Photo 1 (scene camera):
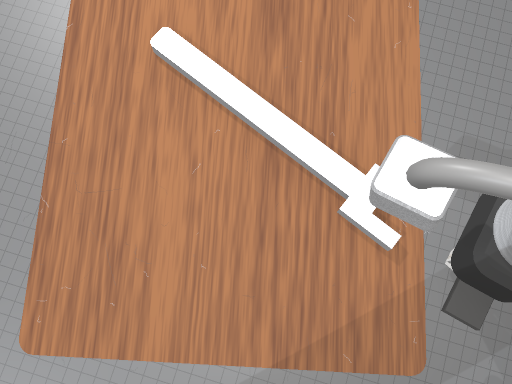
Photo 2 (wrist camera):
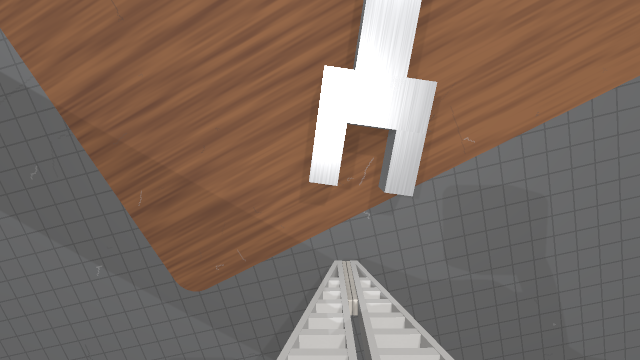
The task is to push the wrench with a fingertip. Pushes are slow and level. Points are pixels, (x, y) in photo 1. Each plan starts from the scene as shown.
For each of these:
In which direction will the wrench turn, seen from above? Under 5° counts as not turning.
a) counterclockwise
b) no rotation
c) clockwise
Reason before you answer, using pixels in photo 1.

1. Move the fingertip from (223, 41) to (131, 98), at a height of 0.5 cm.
Center of mass: (288, 136)
Looking along the push, its line passes 9.5 cm right of the center of mass.
Pushing on the right turns it counterclockwise.
Answer: a

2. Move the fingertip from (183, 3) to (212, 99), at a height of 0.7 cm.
Center of mass: (288, 136)
Looking along the push, its line passes 4.8 cm right of the center of mass.
Pushing on the right turns it counterclockwise.
Answer: a

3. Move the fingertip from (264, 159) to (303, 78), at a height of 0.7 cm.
Center of mass: (288, 136)
Looking along the push, its line passes 0.9 cm left of the center of mass.
Pushing on the left turns it clockwise.
Answer: c

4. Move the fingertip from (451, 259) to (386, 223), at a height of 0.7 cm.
Center of mass: (288, 136)
Looking along the push, its line passes 2.3 cm left of the center of mass.
The fingertip meets that side 55° from head-on, so it slides along it, and the force ends up near the center of mass.
Answer: b

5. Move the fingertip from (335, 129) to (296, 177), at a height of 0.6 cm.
Center of mass: (288, 136)
Looking along the push, its line passes 2.4 cm left of the center of mass.
Pushing on the left turns it clockwise.
Answer: c

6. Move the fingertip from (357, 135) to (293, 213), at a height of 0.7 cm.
Center of mass: (288, 136)
Looking along the push, its line passes 4.0 cm left of the center of mass.
Pushing on the left turns it clockwise.
Answer: c

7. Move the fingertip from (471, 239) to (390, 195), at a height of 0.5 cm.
Center of mass: (288, 136)
Looking along the push, its line passes 0.1 cm left of the center of mass.
That leaves almost no lever to turn it.
Answer: b

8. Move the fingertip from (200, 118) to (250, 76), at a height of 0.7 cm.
Center of mass: (288, 136)
Looking along the push, its line passes 5.6 cm left of the center of mass.
Pushing on the left turns it clockwise.
Answer: c
